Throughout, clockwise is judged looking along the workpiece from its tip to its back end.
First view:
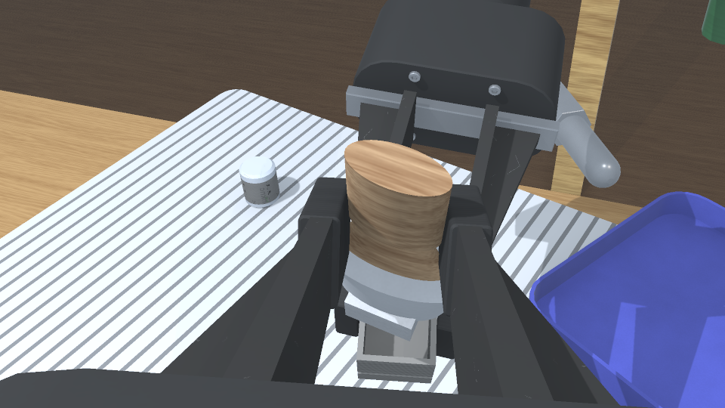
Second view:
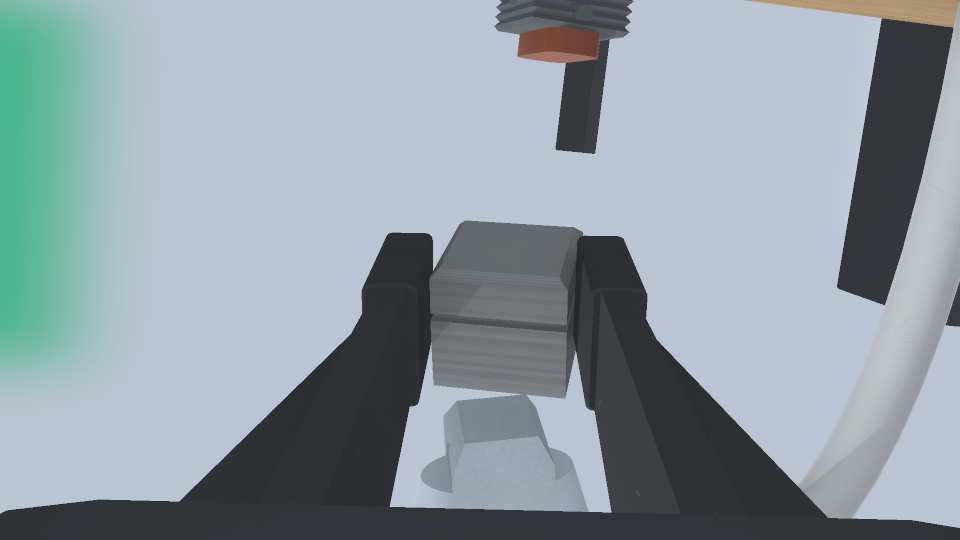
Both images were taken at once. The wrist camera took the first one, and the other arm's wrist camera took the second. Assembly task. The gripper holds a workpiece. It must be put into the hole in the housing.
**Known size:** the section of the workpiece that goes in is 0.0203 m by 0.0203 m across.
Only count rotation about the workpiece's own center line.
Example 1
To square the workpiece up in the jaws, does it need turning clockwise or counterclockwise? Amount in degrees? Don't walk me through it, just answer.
Clockwise, 19°
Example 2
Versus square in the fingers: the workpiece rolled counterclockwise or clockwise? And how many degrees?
Counterclockwise, 19°
